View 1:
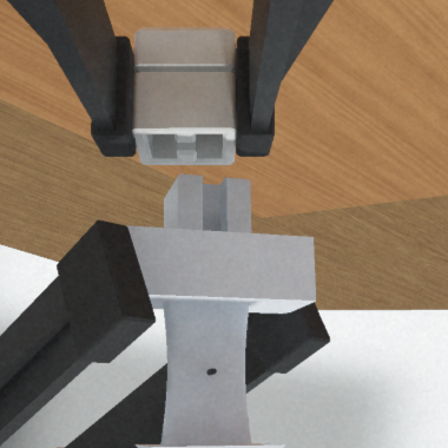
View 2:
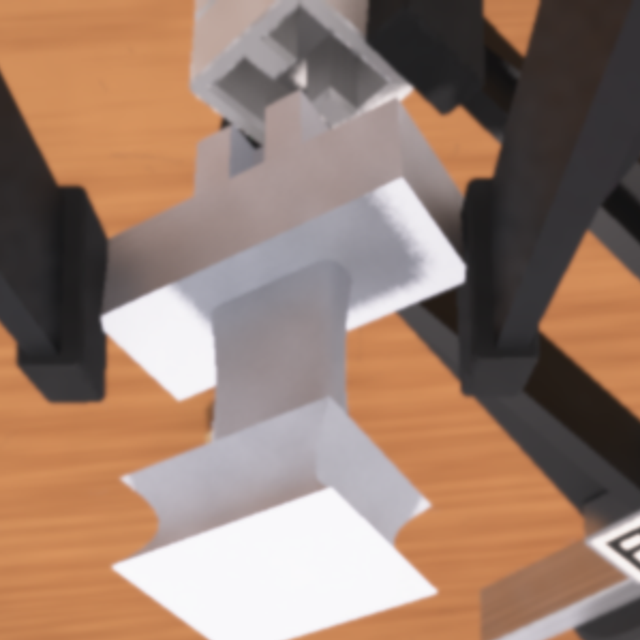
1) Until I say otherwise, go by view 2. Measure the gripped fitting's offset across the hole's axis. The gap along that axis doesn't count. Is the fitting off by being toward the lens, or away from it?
Away from the lens, 3.5 mm.
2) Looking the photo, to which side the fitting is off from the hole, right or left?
Left
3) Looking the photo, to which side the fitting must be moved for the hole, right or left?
Right
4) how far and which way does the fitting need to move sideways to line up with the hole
2.5 mm right
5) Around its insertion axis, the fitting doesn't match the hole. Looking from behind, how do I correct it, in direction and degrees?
Counter-clockwise by 15°
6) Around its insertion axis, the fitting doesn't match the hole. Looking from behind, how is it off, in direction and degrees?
Clockwise by 15°
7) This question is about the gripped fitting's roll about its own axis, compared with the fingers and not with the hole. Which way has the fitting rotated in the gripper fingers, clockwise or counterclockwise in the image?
Counterclockwise
